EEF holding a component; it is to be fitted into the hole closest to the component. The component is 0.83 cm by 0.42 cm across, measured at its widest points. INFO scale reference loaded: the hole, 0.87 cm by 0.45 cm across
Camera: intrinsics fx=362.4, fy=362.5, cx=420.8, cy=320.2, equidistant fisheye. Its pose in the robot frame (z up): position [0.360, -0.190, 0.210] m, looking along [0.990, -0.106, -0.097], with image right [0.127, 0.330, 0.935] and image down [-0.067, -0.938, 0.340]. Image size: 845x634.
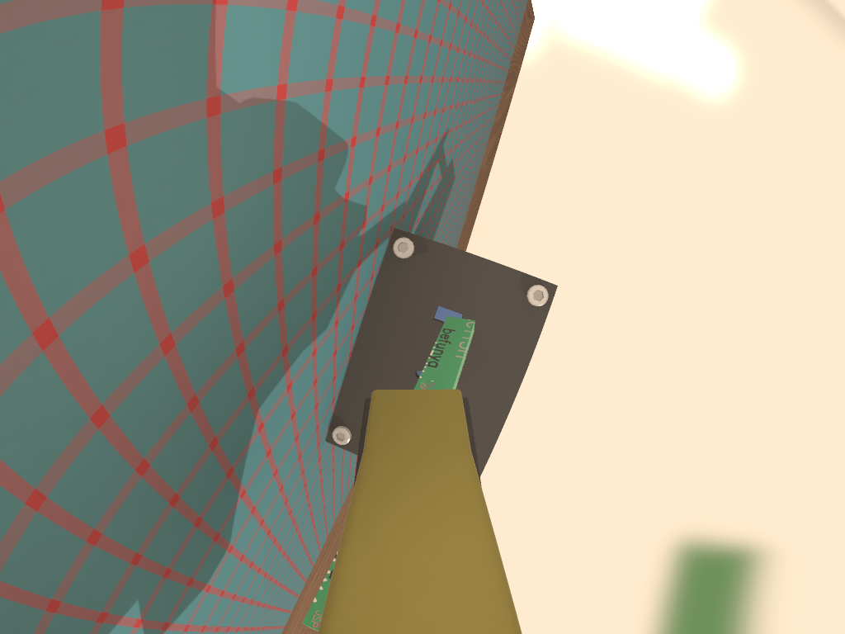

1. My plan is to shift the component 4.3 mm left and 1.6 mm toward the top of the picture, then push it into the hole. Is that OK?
No. Swing the component's back end 10.3 degrees right and 27.7 degrees toward the top of the picture, pivoting on its tip. Turn it 13.1 degrees clockwise, as seen from its back end. Then make that move, and guide it straight in.
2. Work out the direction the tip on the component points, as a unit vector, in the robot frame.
[0.87, 0.50, 0.01]
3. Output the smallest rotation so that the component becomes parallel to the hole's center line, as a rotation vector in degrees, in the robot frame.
[0, 1, -30]
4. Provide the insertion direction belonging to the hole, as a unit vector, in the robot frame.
[1.00, 0.00, 0.00]
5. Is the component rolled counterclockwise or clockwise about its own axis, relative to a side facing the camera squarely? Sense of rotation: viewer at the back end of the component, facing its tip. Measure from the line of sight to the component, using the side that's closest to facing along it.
counterclockwise
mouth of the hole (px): (447, 316)
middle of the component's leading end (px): (460, 324)
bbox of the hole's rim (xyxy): [433, 305, 462, 327]
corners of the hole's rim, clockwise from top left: (437, 305), (462, 314), (458, 327), (433, 318)
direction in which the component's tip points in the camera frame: [0.29, -0.52, 0.80]
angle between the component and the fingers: 17.6 degrees
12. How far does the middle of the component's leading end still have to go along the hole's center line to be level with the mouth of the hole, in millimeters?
Hard to tell from nearly end-on: about 8 to 20 mm. A look from the side would help.
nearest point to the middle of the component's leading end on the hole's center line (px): (446, 318)
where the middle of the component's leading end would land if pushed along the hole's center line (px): (461, 321)
